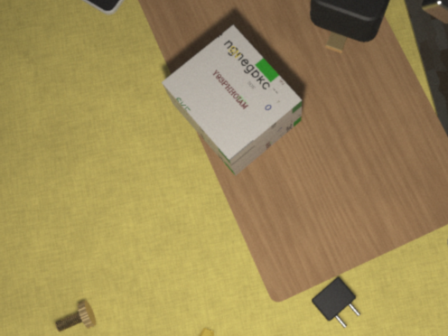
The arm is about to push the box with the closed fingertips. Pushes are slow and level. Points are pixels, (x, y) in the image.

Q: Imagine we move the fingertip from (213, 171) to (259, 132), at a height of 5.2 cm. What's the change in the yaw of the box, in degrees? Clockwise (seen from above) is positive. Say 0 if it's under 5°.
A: -34
